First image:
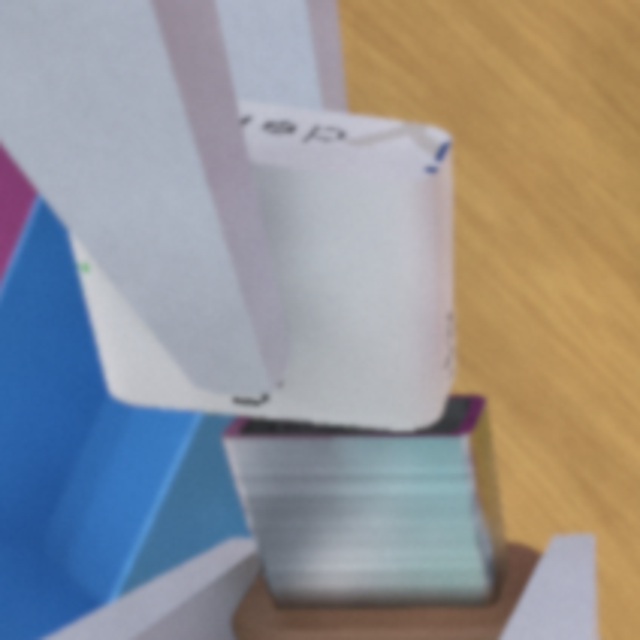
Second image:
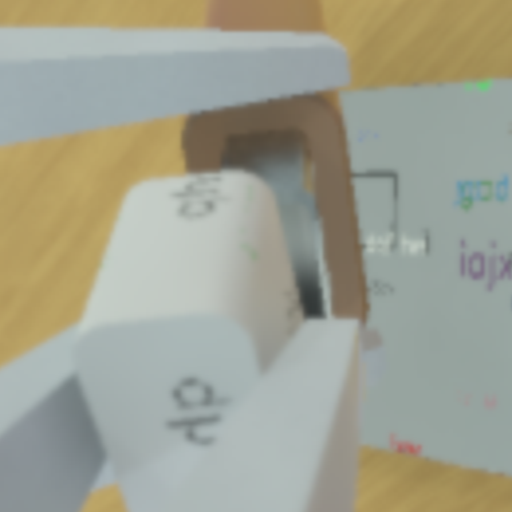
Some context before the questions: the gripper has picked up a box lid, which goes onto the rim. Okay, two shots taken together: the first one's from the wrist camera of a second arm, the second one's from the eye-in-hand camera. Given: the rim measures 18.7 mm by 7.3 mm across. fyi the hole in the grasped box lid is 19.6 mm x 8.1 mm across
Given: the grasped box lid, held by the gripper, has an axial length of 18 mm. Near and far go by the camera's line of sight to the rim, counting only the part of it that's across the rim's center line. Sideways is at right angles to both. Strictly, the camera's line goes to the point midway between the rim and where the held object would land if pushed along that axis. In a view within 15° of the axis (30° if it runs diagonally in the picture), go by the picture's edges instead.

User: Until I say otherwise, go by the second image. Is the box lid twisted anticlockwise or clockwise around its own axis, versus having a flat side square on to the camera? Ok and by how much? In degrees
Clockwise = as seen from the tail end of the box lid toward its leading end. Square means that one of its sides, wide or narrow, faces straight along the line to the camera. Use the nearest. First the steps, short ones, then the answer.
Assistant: Across its leading end, its midline runs from (156, 311) to (298, 294)
Square to the camera, that would run from (154, 289) to (298, 315)
So it's rolled about 21° anticlockwise
Final answer: anticlockwise, 21 degrees

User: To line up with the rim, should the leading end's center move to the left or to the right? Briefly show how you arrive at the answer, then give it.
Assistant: Leading end at (227, 302), rim at (282, 304)
Gap along the axis ≈ 4.5 mm
Pushed straight on, it lands at (228, 278)
Its miss has a component of 53.6 px to the left
Scale that way ≈ 13.4 px/mm
Offset = 53.6 / 13.4 = 4.0 mm
Final answer: right

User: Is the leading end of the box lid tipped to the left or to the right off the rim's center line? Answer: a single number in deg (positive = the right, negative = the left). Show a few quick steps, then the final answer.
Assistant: Leading end at (227, 302)
10 mm back along its center line: (211, 385)
If it were straight, that would be at (224, 363)
The difference has a component of 13.0 px to the left
At about 15.56 px/mm, that's 13.0 / 15.56 = 0.8 mm
Its tail end leans asin(0.8 / 10) = 5° that way, so its leading end points to the right
Final answer: 5

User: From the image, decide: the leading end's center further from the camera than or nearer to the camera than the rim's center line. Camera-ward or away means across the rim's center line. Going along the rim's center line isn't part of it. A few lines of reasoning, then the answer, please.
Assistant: The second image: leading end at (227, 302), rim at (282, 304)
The first image: leading end at (291, 380), rim at (358, 415)
Let g be the gap along the axis, d the offset away from the second image's camera, and s the offset to the right in the second image
s ≈ -4.0 mm
In the second image it looks -0.3 mm out along the axis: 0.41 g + 0.91 d + 0.04 s = -0.3
In the first image it looks 3.2 mm out along the axis: 0.91 g - 0.21 d + 0.35 s = 3.2
Solving: g = 4.5 mm, d = -2.2 mm
Final answer: nearer

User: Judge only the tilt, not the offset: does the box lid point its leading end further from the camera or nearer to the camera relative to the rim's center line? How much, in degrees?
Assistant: nearer, 10 degrees

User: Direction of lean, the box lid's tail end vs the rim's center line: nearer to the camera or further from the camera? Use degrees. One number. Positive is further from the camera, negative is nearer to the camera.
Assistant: 10

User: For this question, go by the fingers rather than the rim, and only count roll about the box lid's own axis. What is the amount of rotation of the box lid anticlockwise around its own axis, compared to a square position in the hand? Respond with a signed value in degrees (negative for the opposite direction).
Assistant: 3

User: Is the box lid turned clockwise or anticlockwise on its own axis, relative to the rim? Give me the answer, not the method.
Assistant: anticlockwise

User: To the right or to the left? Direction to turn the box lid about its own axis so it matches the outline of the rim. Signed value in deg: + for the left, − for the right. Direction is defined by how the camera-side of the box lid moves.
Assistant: -3
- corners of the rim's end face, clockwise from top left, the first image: (254, 396), (489, 394), (470, 436), (216, 438)
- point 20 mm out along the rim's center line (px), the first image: (299, 141)
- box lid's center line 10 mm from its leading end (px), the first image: (275, 248)
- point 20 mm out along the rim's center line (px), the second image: (286, 431)
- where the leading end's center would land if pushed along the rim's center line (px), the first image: (306, 437)

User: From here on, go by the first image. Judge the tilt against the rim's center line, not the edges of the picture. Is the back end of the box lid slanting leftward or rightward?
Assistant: It slants rightward.

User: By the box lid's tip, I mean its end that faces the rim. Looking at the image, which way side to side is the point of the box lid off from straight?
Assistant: Left
